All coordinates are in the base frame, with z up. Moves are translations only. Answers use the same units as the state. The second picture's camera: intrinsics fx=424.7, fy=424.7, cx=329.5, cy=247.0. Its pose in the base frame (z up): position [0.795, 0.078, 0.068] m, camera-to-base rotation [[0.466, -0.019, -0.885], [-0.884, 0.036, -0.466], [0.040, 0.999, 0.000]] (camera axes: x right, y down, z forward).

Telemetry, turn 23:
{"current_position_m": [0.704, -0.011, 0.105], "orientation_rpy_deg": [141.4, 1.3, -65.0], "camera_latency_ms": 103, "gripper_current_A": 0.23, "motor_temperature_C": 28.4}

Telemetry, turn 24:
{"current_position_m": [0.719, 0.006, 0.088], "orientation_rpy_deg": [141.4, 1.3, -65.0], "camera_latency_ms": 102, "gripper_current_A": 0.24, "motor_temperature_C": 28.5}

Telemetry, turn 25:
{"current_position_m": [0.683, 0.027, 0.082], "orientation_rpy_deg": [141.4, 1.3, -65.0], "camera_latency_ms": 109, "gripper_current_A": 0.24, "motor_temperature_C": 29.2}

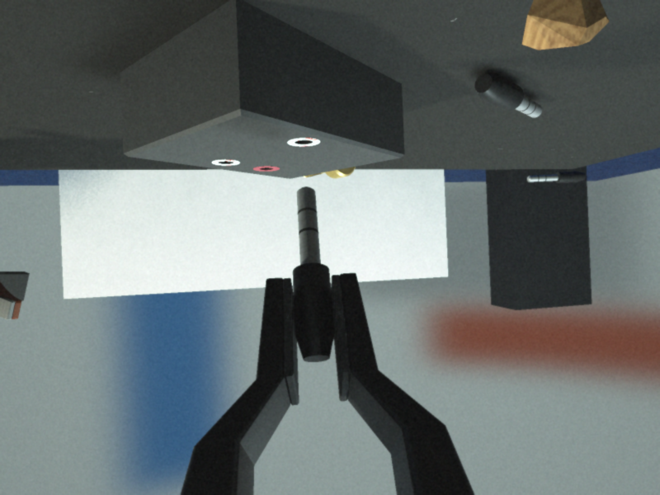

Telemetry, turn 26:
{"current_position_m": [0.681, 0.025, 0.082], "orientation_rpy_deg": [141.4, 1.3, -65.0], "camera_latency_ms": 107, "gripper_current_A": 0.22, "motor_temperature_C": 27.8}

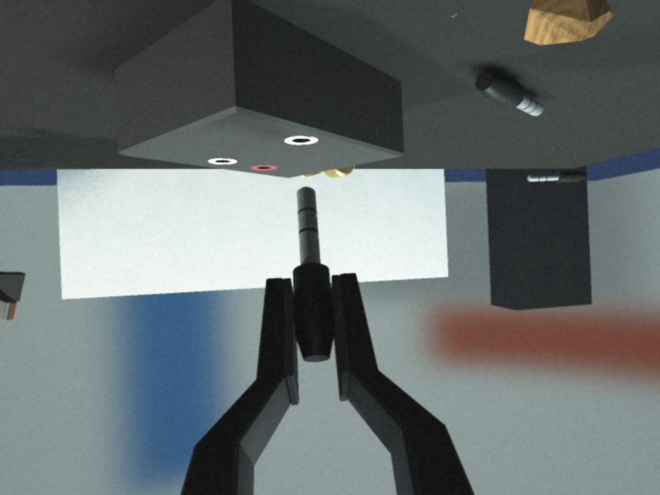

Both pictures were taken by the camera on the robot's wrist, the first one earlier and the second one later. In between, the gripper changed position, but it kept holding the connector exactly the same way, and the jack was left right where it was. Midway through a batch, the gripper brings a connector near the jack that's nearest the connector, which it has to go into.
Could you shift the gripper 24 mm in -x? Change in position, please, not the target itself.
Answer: [-0.024, 0.000, 0.000]

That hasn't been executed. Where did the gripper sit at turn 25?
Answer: [0.683, 0.027, 0.082]
